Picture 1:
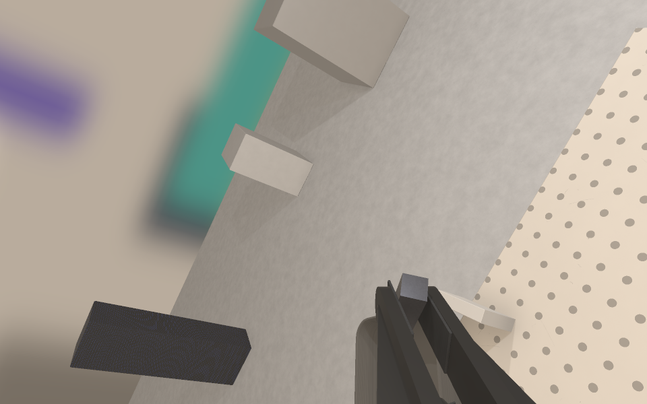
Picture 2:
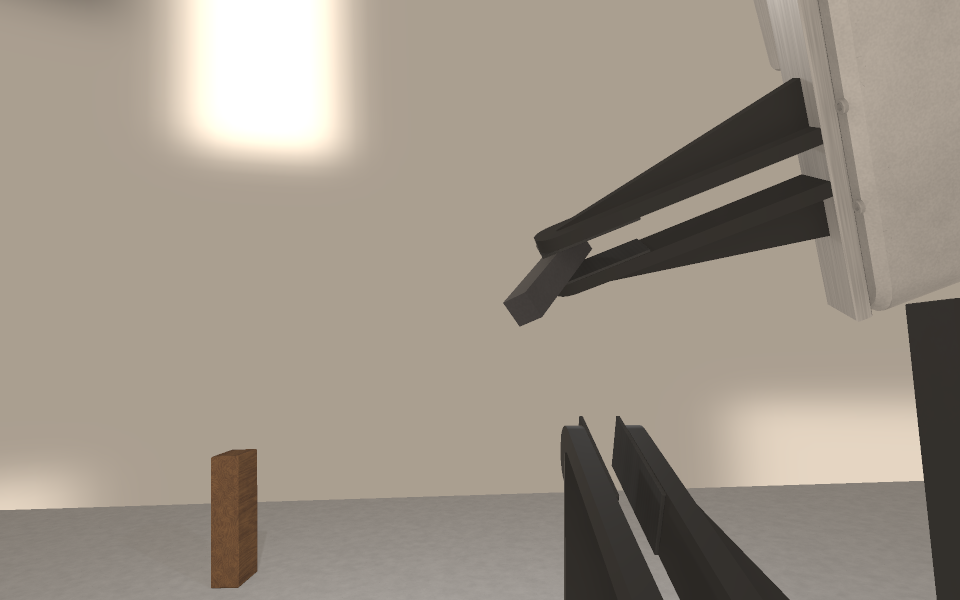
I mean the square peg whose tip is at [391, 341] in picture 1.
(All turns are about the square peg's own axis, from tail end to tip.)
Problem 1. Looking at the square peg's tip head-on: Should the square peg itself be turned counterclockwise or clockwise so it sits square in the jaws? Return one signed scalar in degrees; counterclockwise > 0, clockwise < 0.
-15

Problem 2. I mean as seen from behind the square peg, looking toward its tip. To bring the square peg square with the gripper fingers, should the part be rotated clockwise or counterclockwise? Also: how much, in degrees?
Counterclockwise, 15°
